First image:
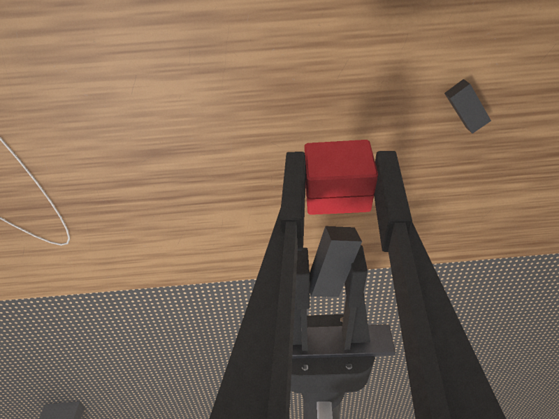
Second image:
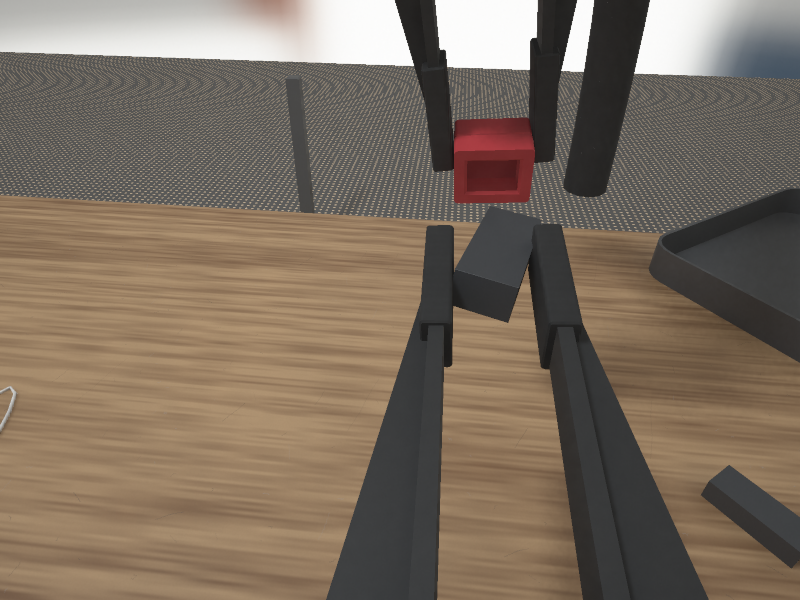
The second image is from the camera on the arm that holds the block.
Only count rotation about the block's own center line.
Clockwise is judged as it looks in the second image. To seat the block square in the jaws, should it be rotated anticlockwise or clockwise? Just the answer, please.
anticlockwise
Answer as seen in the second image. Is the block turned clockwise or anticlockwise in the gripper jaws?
clockwise
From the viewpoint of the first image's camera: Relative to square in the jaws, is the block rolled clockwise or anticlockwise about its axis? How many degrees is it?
anticlockwise, 10°
